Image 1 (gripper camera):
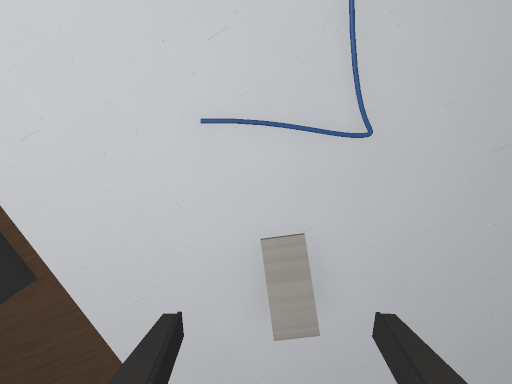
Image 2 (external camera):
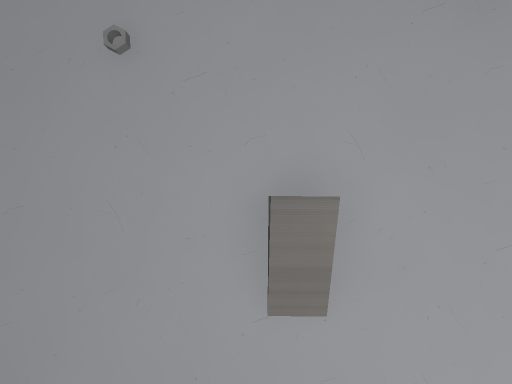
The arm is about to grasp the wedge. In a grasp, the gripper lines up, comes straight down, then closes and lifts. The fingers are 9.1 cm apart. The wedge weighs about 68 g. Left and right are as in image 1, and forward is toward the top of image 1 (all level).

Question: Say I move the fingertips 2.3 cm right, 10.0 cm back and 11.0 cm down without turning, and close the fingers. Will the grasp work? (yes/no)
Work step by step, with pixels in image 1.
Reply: Open fingertips: (244, 321) and (334, 321)
Their height above the table: 1.6 cm
Way in: clear.
The fingers overlap it by 2.0 cm from their tips.
Width at the pads: 4.3 cm
Once gripped, the pads press on it head-on.
Weight: about 68 g
Center of mass: (290, 292), 2.9 cm horizontally from the middle of where it's gripped
The pads can hold that.
Answer: yes

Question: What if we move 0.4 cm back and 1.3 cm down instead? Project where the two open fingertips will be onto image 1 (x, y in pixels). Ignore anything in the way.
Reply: (191, 312) and (362, 312)

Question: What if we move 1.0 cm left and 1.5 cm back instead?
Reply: (165, 348) and (349, 349)

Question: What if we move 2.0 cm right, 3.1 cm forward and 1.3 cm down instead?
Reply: (225, 252) and (409, 252)

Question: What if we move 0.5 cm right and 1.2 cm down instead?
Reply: (199, 306) and (373, 306)

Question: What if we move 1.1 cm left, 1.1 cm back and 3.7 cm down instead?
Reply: (184, 293) and (328, 293)
